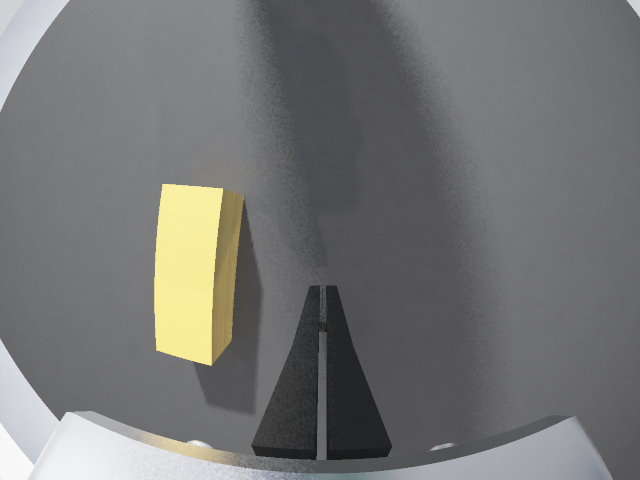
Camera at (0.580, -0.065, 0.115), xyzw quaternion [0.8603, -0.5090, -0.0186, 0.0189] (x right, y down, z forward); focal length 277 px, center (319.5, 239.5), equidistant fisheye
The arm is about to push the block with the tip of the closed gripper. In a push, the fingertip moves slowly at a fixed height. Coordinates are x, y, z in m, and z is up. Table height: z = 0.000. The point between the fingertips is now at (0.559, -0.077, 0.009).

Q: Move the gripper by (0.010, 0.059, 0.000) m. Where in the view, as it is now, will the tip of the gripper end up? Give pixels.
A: (208, 196)

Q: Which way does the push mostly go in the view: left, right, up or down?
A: left

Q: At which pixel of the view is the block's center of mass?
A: (197, 272)

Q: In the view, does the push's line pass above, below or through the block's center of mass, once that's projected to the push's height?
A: Above it

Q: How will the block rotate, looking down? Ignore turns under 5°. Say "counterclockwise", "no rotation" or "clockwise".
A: counterclockwise
